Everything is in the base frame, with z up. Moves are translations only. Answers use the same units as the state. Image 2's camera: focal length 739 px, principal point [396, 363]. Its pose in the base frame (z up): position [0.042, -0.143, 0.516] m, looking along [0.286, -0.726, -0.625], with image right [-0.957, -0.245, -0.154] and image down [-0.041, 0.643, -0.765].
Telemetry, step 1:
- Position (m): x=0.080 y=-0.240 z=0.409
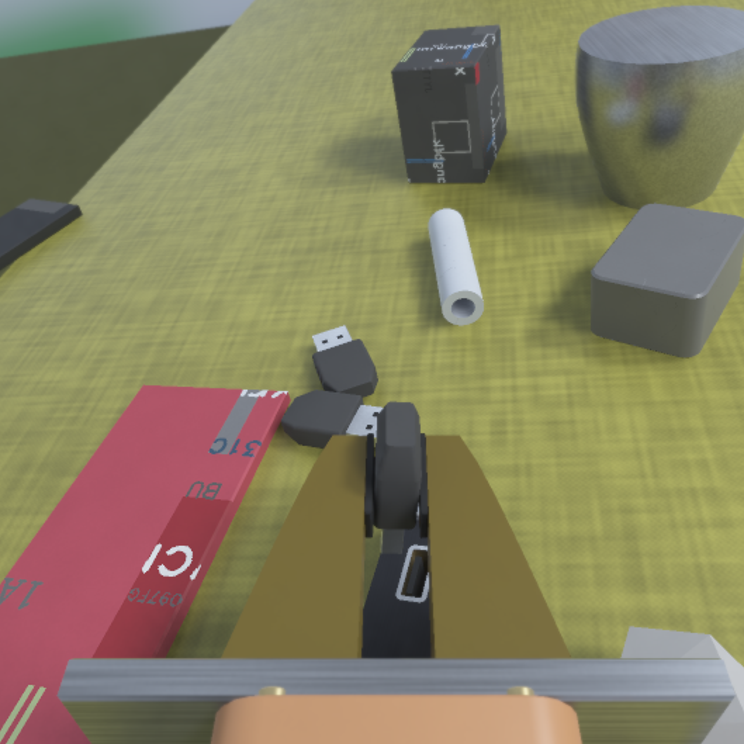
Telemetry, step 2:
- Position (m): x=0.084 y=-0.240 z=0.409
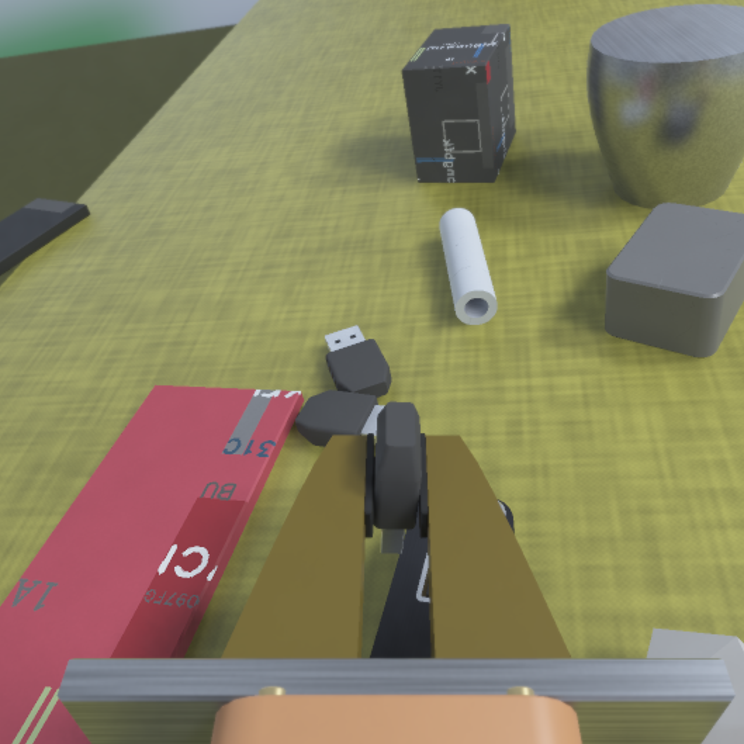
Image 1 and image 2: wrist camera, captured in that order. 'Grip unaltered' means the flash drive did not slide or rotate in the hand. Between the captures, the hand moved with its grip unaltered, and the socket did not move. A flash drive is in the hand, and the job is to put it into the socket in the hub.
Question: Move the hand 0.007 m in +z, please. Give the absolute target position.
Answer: x=0.084 y=-0.240 z=0.416
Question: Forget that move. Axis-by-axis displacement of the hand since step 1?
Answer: x=0.004 y=0.000 z=0.000
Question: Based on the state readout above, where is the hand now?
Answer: x=0.084 y=-0.240 z=0.409
